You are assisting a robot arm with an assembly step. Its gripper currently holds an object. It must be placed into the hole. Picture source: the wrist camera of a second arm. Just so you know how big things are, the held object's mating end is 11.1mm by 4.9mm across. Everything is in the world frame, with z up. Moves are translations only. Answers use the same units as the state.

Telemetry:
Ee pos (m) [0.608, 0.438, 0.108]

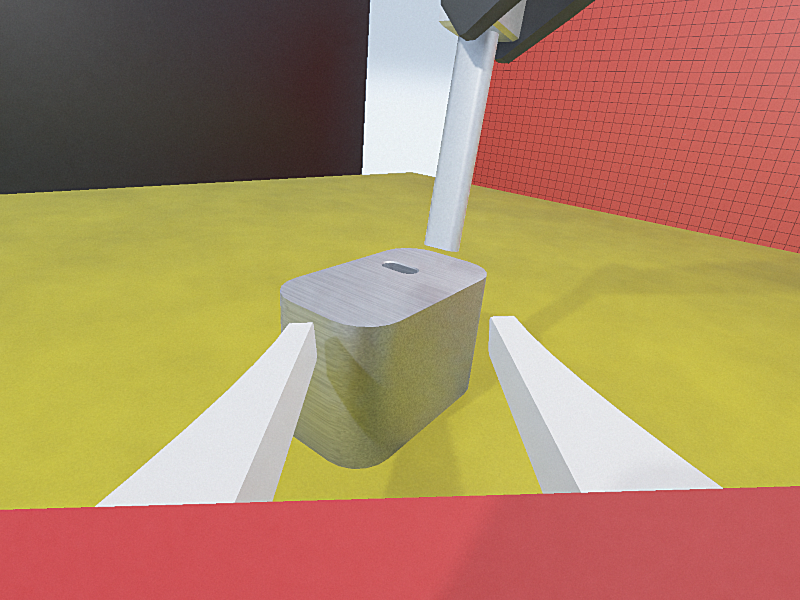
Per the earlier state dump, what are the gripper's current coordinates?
[0.608, 0.438, 0.108]

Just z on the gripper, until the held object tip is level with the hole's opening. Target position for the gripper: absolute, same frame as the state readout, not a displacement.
[0.608, 0.438, 0.098]
